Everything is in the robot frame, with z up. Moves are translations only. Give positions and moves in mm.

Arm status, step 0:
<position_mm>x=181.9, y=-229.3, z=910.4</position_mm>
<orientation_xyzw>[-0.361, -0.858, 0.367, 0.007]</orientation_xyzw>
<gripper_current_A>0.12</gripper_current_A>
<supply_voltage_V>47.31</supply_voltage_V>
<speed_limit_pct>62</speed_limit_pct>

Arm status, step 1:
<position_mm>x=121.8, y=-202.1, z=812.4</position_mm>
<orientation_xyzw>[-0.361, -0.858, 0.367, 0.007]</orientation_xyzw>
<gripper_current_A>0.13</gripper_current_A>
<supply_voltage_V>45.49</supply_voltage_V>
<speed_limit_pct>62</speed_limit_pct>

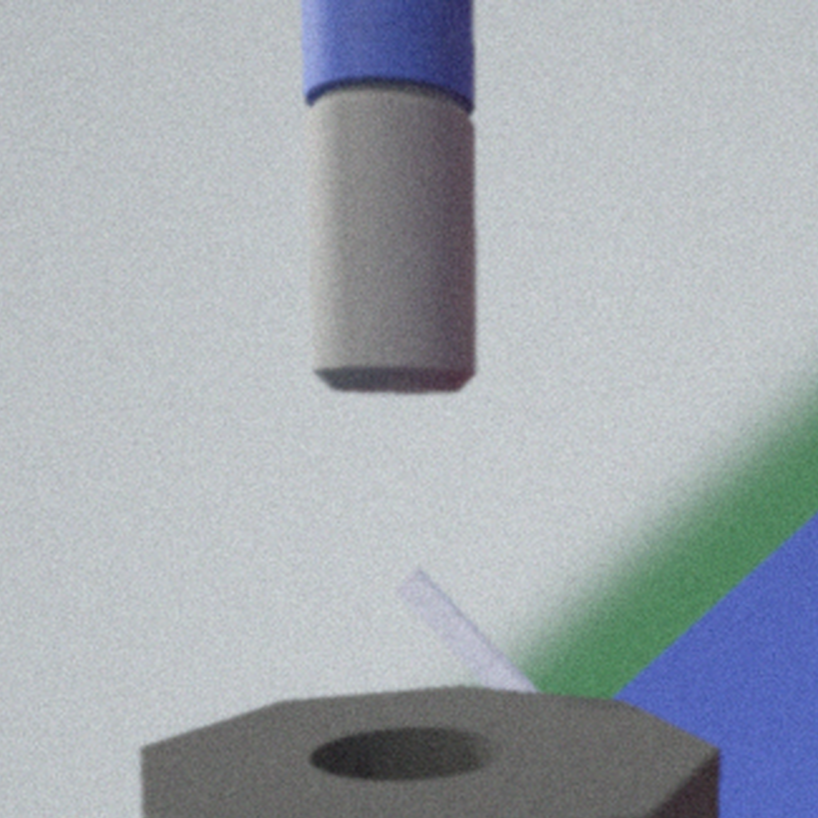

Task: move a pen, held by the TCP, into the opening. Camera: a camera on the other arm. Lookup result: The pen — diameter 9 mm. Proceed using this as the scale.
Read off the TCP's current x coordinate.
121.8 mm
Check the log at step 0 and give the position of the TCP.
x=181.9, y=-229.3, z=910.4
